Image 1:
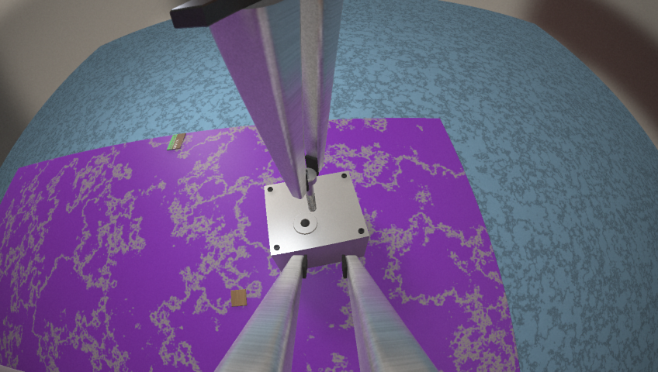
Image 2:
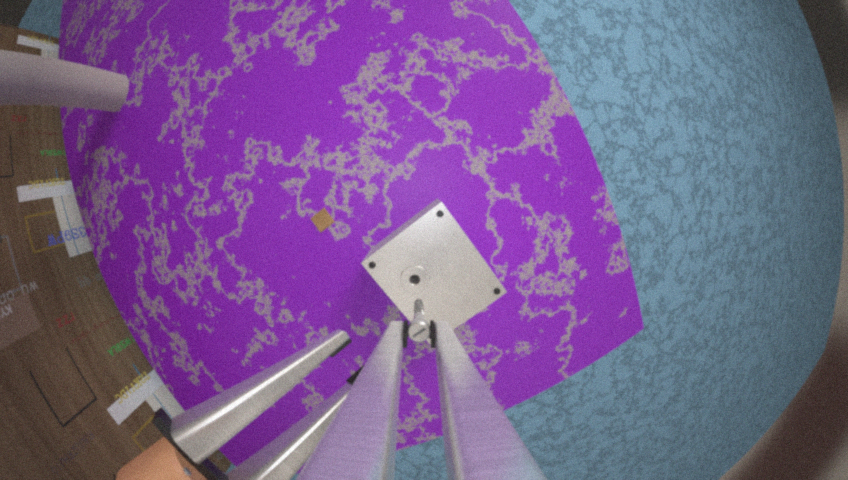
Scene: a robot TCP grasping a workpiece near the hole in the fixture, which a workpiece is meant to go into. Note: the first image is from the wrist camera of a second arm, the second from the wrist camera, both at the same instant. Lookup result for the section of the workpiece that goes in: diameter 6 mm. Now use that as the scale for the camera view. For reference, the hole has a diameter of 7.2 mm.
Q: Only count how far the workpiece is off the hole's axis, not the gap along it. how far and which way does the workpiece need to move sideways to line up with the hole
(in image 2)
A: 3.0 mm left

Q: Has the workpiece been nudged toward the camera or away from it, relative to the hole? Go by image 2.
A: Away from it

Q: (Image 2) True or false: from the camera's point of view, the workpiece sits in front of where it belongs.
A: False

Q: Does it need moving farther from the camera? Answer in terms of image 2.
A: No.
